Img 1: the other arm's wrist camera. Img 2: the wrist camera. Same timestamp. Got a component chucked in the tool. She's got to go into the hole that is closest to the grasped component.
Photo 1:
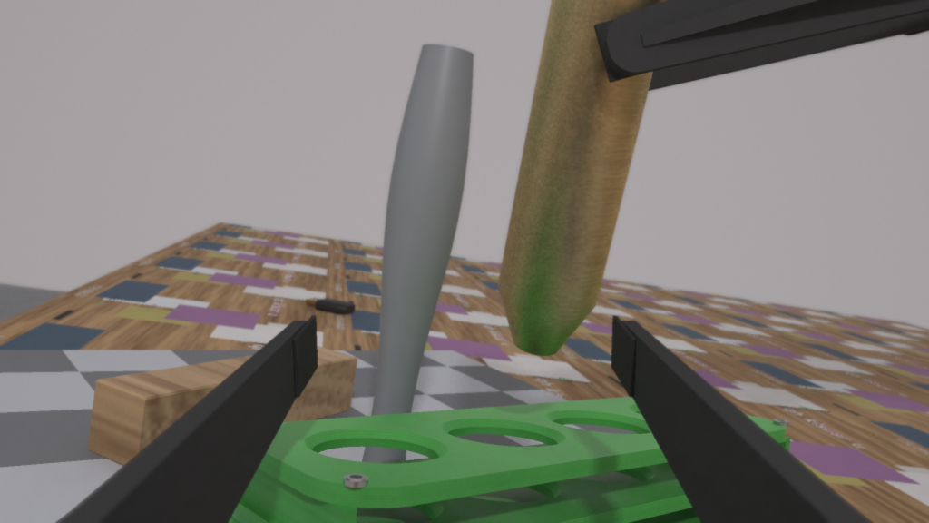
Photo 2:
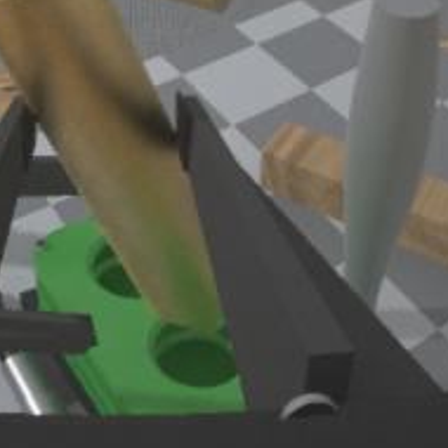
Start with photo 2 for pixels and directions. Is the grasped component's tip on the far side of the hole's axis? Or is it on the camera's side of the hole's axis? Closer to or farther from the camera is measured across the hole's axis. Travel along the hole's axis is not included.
camera's side
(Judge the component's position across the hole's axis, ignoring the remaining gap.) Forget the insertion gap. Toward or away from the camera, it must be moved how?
Away from the camera
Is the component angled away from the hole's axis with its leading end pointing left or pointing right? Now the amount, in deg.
right, 22.2°
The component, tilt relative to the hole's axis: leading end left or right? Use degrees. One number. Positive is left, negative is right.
-22.2
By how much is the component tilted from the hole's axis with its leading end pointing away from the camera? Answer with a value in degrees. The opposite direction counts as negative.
4.9
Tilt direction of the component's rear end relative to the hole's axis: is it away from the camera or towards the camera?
towards
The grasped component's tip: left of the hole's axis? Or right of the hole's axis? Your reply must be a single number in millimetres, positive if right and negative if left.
0.9
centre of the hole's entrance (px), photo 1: (503, 431)
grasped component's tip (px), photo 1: (535, 344)
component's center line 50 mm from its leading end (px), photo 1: (572, 174)
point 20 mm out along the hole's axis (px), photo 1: (508, 360)
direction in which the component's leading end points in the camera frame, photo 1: [-0.16, 0.92, 0.37]
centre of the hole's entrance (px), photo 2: (201, 345)
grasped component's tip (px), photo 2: (208, 315)
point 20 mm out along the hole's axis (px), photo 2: (207, 306)
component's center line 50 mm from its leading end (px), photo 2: (148, 203)
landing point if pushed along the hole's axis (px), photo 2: (201, 363)
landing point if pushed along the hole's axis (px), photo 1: (528, 432)
